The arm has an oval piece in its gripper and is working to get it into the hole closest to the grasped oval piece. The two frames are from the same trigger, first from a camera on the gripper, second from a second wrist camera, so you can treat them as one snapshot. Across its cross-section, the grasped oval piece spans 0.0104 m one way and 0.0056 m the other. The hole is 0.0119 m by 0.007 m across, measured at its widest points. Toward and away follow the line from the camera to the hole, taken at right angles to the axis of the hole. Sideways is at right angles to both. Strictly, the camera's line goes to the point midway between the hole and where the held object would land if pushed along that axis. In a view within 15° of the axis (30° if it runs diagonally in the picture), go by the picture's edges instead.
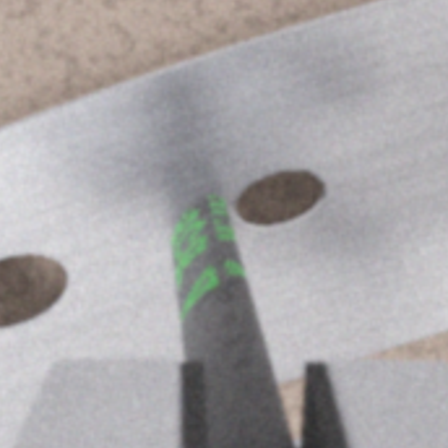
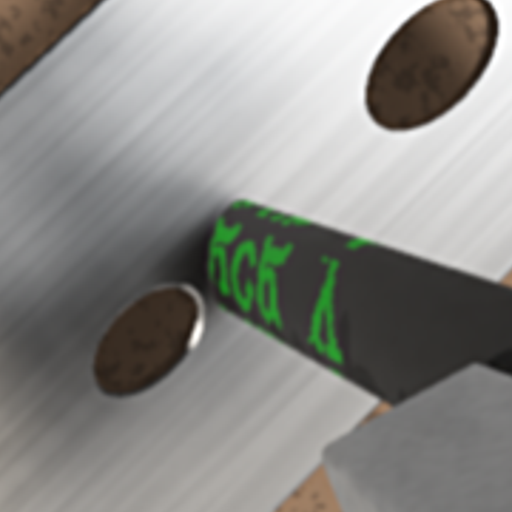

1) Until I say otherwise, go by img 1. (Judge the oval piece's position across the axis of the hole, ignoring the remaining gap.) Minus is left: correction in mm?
11 mm

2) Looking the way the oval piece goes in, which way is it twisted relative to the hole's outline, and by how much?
Counterclockwise, 40°

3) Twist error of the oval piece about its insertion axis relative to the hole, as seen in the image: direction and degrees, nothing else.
counterclockwise 40°

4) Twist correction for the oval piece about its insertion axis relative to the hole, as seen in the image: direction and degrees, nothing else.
clockwise 40°
